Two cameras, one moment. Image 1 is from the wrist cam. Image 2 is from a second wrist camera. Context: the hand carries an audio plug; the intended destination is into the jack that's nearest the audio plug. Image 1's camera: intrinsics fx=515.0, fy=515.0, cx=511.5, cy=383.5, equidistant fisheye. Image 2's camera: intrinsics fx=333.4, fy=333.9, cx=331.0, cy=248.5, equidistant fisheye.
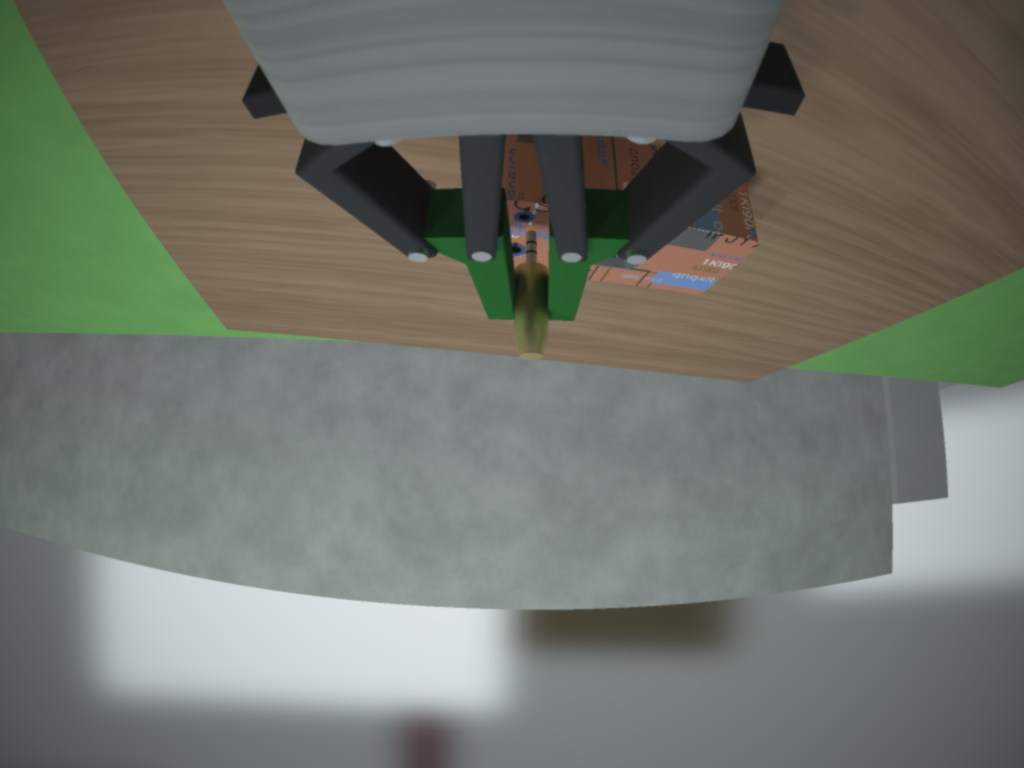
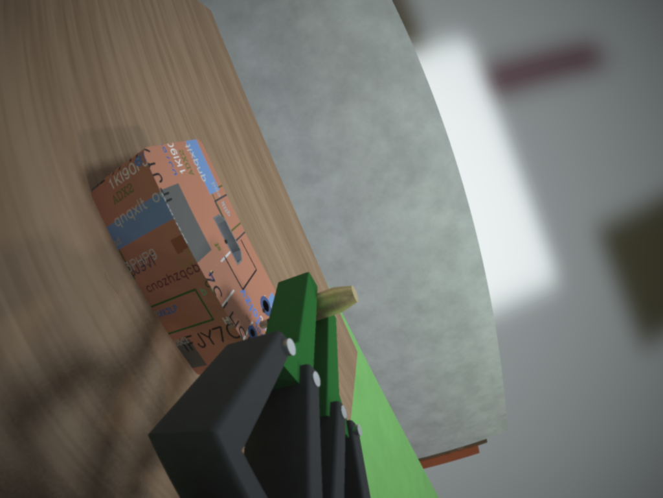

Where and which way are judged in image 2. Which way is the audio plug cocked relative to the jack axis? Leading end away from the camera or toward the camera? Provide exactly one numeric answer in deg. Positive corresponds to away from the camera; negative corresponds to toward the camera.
+1

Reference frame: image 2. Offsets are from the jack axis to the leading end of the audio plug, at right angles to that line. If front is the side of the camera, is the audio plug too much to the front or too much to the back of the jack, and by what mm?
Too much to the front, 1.3 mm.

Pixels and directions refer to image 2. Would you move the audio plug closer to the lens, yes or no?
No

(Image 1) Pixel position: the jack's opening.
[524, 216]

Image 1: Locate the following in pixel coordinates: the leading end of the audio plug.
[531, 232]

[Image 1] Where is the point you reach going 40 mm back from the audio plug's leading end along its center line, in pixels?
[531, 346]

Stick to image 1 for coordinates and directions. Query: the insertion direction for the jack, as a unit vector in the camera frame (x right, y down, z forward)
[0.03, -0.97, 0.24]

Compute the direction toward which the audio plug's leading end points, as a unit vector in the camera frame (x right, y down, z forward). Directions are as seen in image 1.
[0.02, -0.97, 0.25]

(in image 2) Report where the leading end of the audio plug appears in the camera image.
[260, 325]

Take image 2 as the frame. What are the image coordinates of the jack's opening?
[252, 332]

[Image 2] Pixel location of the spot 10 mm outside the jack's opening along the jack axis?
[271, 327]

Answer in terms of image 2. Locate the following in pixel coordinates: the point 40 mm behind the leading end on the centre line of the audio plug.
[347, 296]

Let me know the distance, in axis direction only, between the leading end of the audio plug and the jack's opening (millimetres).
5.9 mm

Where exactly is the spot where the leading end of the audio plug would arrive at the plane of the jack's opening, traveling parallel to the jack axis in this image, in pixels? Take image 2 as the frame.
[249, 328]

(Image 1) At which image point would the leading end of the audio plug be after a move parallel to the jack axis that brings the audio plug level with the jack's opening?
[531, 217]
